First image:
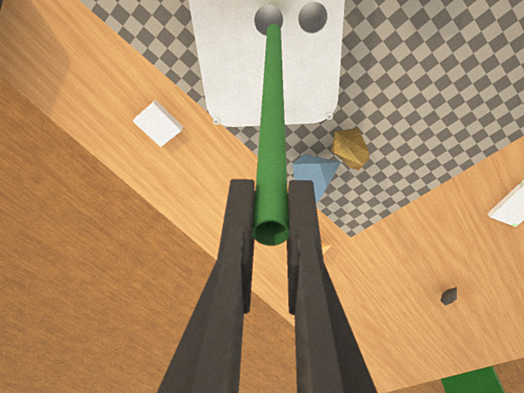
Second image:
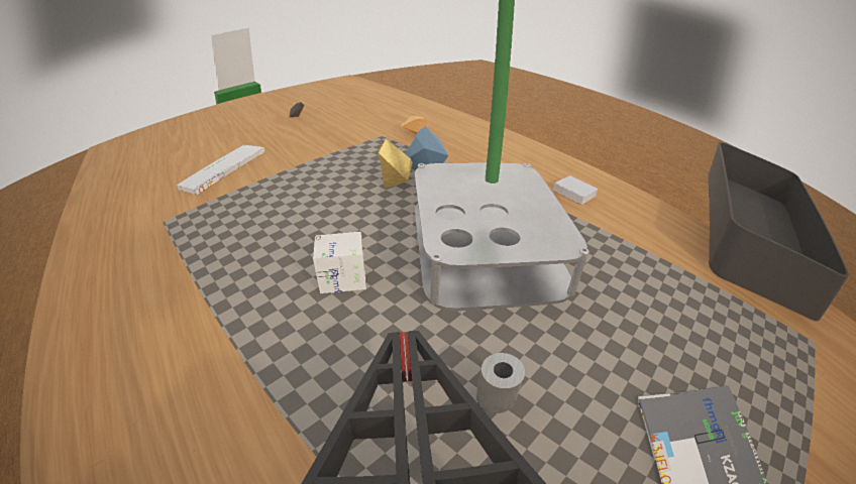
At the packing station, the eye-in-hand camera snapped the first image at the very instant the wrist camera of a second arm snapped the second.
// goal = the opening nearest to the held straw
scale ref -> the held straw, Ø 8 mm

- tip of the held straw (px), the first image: (273, 31)
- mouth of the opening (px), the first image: (268, 20)
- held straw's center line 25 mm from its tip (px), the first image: (273, 44)
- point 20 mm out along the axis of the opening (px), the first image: (268, 29)
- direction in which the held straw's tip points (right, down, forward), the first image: [0.03, -0.62, 0.78]
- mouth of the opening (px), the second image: (494, 211)
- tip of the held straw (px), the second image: (491, 180)
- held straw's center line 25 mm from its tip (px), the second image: (495, 140)
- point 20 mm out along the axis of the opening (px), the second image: (497, 181)
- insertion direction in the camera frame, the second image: [-0.02, 0.81, 0.59]
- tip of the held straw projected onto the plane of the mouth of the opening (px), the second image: (488, 210)
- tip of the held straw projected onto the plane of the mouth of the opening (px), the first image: (274, 22)

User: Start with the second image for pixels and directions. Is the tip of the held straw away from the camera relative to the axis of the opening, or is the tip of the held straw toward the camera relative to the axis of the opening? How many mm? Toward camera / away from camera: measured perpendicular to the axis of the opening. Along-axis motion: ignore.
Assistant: 0 mm

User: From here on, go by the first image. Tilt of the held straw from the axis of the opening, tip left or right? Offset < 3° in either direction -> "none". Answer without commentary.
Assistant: none

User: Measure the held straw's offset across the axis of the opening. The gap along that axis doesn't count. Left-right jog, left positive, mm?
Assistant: 3 mm
